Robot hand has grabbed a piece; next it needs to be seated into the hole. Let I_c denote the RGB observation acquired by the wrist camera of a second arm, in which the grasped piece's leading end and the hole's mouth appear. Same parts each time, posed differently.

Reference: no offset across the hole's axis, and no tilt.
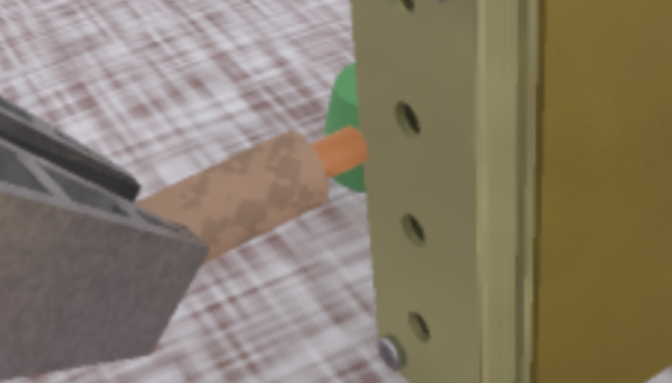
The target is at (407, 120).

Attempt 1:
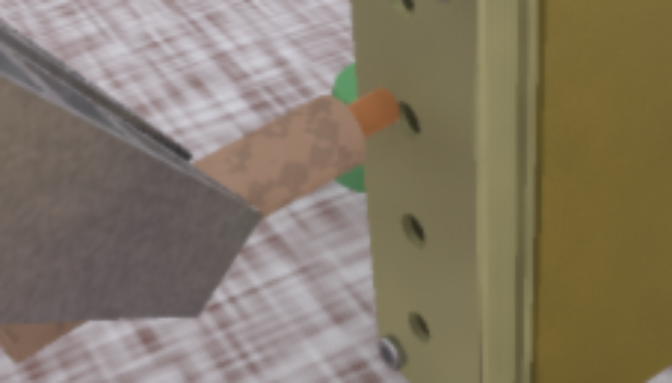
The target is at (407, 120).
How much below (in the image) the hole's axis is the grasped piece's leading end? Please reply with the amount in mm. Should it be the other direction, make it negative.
-3.2
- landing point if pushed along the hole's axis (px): (390, 103)

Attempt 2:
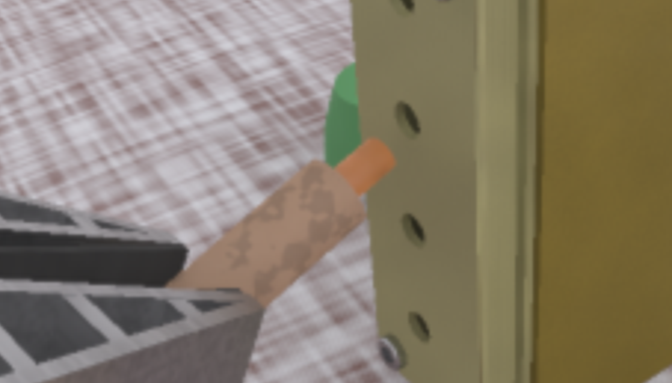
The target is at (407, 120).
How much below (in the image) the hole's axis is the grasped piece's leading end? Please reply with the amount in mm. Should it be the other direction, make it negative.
2.5
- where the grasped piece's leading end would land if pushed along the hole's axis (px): (407, 140)

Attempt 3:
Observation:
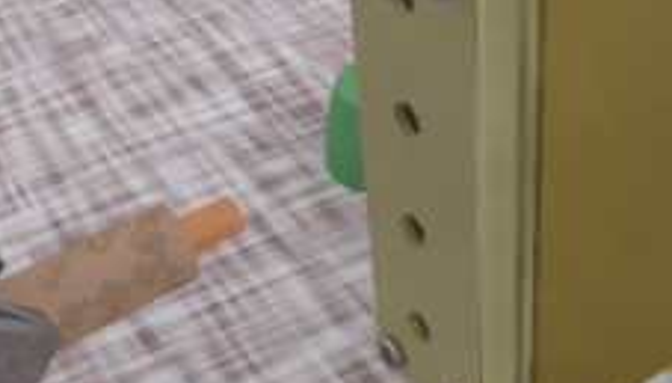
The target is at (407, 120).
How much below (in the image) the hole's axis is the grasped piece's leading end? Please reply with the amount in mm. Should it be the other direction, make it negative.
1.3
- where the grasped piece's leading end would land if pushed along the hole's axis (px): (412, 128)

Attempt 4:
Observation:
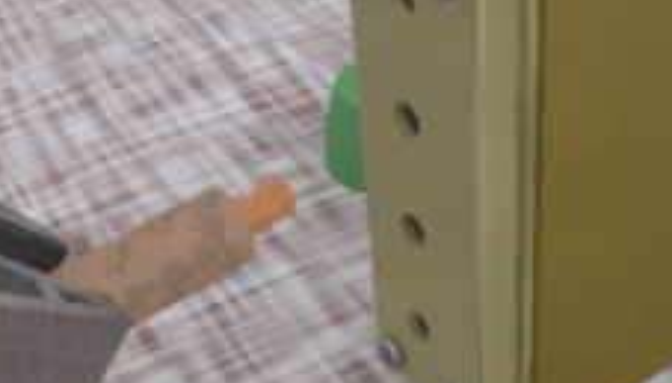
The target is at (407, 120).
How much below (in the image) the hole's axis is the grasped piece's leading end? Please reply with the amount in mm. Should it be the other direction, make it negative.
2.2
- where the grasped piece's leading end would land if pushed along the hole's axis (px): (409, 136)

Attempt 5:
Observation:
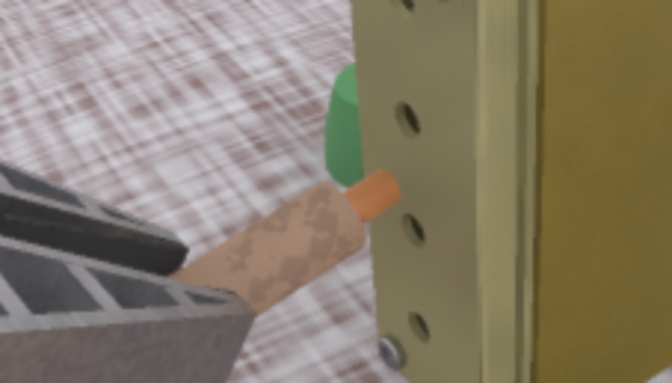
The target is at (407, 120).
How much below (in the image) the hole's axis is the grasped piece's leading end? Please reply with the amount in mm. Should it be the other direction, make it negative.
7.2
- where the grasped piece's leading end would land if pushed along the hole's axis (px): (409, 175)

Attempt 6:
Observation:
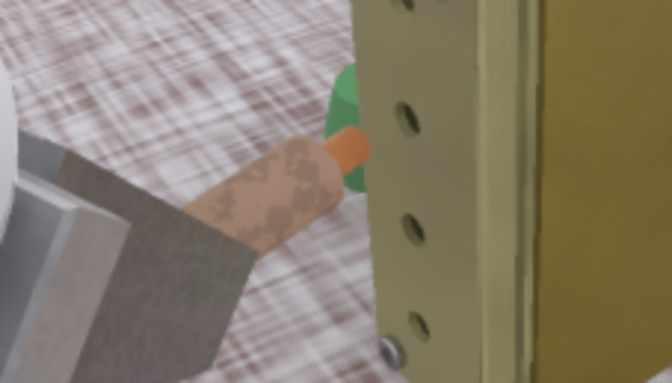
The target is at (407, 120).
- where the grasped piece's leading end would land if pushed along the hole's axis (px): (402, 122)

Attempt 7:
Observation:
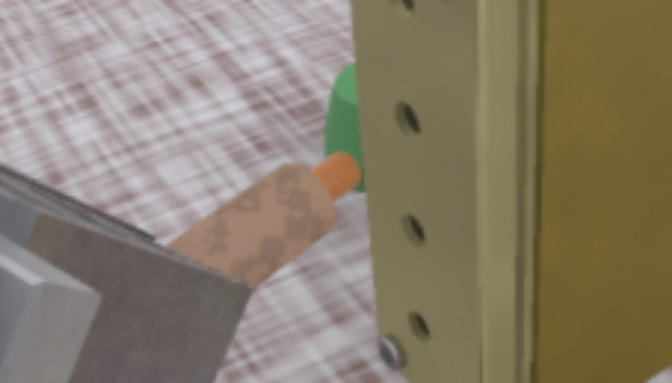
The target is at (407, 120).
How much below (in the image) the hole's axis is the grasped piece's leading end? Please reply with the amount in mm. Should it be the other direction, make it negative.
2.4
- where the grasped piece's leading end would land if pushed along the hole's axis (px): (408, 139)
